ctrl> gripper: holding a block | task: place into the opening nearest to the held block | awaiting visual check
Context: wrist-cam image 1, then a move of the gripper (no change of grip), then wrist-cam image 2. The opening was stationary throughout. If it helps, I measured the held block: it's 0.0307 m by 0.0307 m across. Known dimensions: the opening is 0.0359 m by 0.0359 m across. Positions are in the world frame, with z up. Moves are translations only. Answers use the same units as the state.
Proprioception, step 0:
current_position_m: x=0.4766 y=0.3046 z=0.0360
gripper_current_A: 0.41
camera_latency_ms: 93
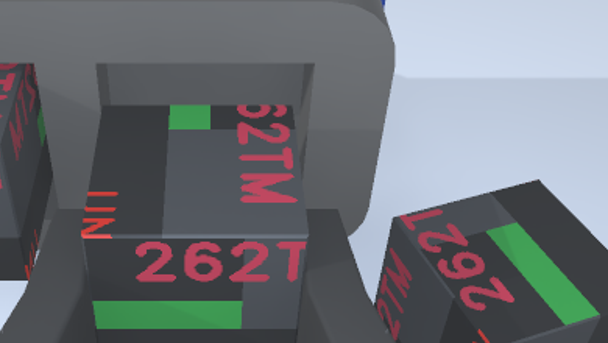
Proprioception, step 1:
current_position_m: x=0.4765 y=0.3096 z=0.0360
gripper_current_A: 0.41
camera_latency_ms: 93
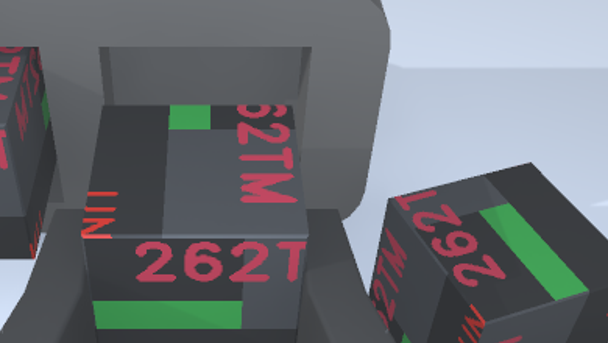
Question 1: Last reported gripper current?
0.41 A
